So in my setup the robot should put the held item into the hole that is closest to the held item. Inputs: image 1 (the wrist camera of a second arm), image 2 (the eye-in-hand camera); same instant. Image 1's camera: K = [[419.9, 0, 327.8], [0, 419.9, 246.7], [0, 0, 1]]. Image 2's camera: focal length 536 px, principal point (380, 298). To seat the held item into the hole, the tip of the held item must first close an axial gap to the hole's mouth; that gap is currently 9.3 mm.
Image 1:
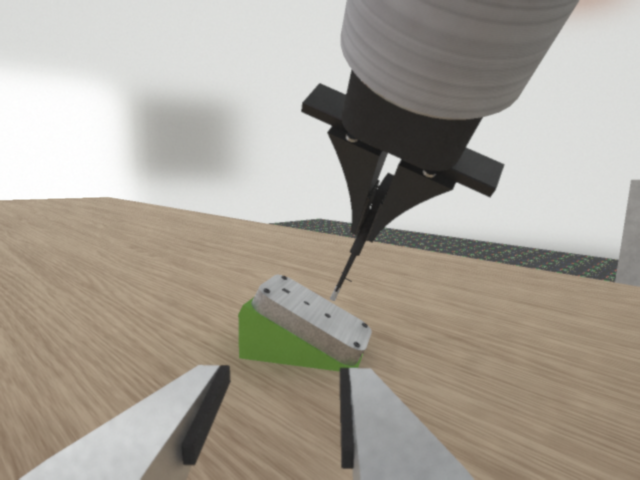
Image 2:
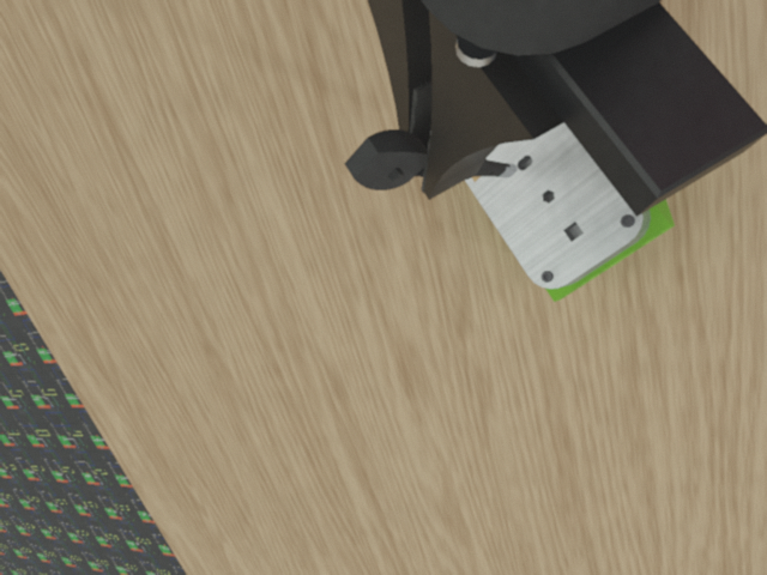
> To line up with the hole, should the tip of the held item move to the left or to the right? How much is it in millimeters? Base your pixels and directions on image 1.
2.1 mm right
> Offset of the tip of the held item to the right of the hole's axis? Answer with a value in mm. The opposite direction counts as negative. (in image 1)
-2.1
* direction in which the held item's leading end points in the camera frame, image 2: [0.58, -0.16, 0.80]
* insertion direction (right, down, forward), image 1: [-0.45, 0.85, 0.26]
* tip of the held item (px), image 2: (510, 170)
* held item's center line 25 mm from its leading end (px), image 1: (350, 261)
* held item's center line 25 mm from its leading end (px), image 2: (476, 168)
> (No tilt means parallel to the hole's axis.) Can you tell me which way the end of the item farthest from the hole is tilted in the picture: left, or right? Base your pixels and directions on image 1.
Left
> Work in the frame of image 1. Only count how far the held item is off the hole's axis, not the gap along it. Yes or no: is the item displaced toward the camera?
No
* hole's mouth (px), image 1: (327, 315)
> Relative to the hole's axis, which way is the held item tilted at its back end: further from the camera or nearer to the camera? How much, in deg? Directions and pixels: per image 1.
1° further
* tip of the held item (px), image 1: (332, 299)
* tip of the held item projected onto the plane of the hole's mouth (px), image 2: (522, 173)
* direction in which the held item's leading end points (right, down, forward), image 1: [-0.40, 0.88, 0.25]
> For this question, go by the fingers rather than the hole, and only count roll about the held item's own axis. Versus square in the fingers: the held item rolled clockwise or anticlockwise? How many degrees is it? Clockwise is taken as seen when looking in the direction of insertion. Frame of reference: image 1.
0°
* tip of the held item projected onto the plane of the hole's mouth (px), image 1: (325, 312)
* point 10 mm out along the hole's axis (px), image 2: (512, 159)
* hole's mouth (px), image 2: (524, 162)
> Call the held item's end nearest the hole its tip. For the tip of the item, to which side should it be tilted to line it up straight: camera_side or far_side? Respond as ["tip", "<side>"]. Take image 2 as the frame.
["tip", "camera_side"]
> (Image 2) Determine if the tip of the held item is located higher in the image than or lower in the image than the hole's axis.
lower
